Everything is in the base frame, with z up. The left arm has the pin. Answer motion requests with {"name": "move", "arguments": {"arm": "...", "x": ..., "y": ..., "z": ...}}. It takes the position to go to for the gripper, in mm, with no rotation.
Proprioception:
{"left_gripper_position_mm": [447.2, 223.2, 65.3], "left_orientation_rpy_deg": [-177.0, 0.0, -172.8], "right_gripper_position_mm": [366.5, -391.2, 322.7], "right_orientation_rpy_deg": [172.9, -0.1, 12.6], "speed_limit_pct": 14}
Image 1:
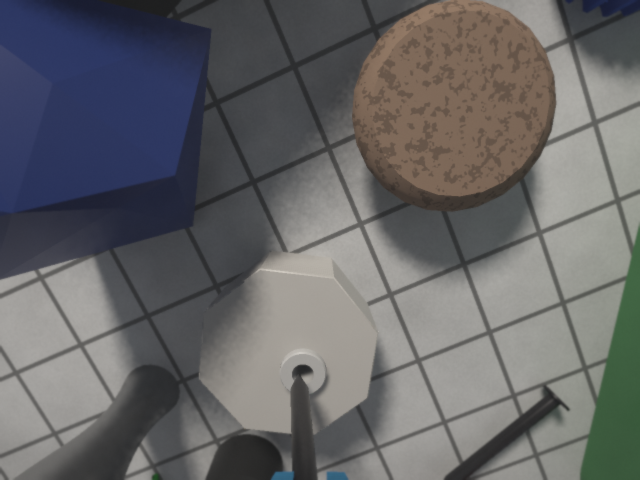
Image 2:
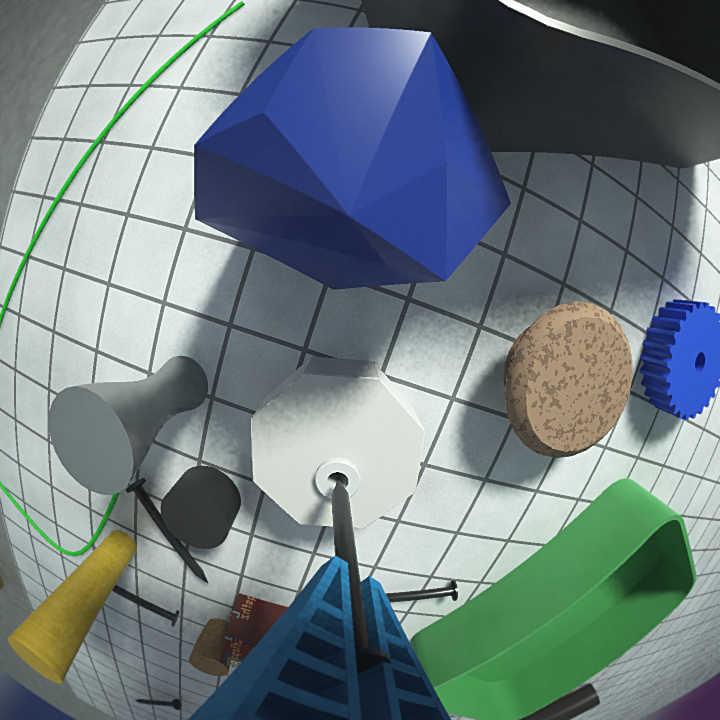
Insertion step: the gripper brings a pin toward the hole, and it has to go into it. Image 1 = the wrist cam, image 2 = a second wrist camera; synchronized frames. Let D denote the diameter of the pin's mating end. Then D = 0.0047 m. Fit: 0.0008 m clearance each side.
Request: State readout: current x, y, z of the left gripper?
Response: [447.2, 223.2, 65.3]
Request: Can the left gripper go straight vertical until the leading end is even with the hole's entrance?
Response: {"name": "move", "arguments": {"arm": "left", "x": 447.2, "y": 223.2, "z": 62.2}}
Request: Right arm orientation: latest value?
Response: [172.9, -0.1, 12.6]
